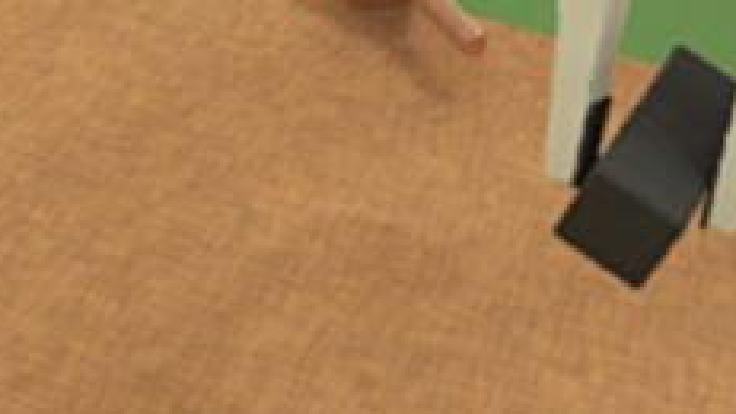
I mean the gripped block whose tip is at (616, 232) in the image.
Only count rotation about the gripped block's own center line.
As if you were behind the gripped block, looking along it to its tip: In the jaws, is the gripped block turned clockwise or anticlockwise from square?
anticlockwise
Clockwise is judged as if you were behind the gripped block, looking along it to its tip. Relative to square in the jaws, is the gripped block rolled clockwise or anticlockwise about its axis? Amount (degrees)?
22° anticlockwise
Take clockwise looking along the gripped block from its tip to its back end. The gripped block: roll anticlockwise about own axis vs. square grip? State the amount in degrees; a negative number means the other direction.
-22
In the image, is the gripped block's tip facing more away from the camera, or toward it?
toward
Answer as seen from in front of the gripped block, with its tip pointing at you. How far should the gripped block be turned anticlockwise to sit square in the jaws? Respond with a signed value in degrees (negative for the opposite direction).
+22
